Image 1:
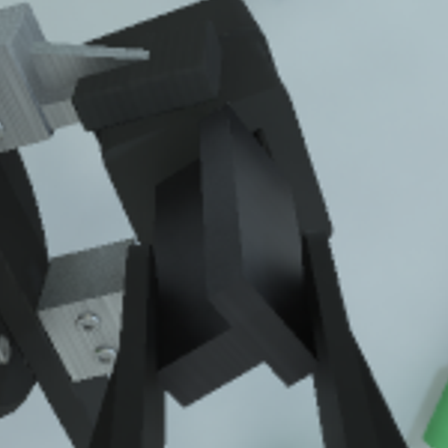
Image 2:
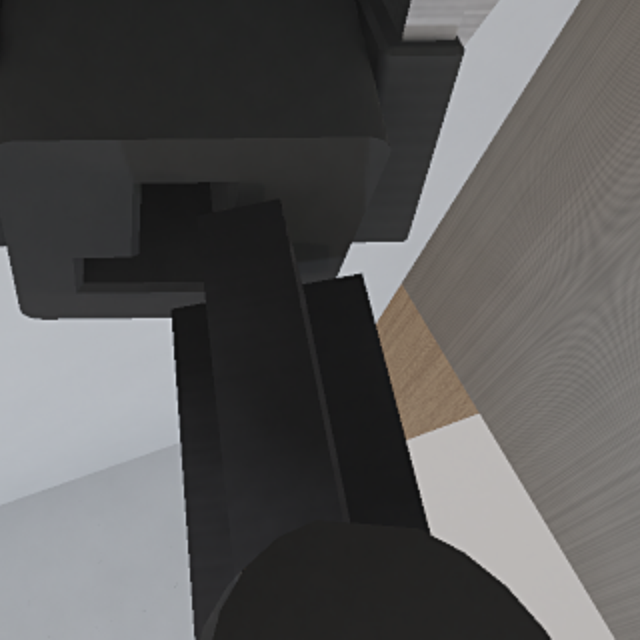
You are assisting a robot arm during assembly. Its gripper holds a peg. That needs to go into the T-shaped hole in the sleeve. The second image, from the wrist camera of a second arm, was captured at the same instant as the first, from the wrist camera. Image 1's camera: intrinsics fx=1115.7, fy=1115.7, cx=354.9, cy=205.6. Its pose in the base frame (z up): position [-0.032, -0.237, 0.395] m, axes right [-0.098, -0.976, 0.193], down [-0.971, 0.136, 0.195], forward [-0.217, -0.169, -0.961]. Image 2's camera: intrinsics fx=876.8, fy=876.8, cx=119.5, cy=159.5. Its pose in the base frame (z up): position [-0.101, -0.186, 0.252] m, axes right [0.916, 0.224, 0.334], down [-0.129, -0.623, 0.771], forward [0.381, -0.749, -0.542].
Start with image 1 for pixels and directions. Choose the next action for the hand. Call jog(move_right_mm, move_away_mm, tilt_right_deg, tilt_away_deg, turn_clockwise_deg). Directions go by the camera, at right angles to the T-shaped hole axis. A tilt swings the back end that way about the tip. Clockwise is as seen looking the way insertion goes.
jog(0.0, 6.6, 9, 0, 17)
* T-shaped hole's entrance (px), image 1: (223, 197)
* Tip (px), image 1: (213, 172)
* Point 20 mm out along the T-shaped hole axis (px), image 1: (249, 262)
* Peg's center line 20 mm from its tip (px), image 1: (218, 243)
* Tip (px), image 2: (257, 269)
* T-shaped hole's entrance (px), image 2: (179, 242)
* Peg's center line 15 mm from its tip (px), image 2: (283, 431)
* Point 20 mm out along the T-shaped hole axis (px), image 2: (194, 475)
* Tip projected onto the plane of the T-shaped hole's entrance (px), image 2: (254, 241)
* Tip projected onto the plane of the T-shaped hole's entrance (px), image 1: (210, 164)
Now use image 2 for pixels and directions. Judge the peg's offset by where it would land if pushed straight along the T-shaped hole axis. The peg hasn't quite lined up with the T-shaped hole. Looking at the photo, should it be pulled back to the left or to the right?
It should be pulled back to the left.
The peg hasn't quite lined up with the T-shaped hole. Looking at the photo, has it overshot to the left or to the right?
It has overshot to the right.
